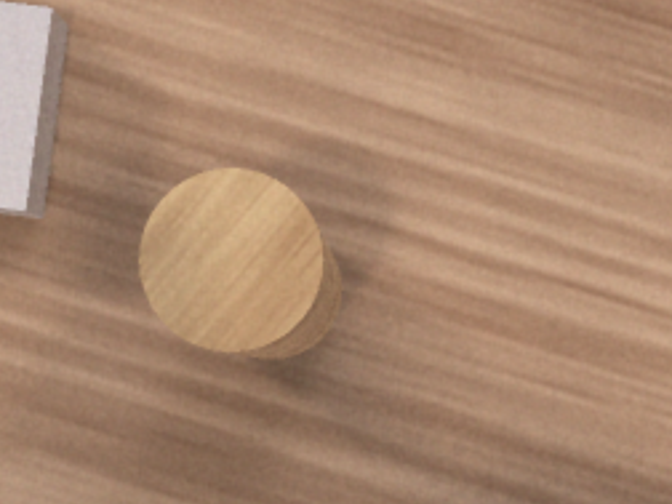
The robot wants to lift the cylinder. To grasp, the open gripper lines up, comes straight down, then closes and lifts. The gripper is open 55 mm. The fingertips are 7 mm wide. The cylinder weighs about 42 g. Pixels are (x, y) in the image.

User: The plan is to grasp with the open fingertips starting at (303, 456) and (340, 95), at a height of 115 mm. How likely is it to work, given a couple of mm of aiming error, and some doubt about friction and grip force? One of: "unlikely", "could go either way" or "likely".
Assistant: unlikely
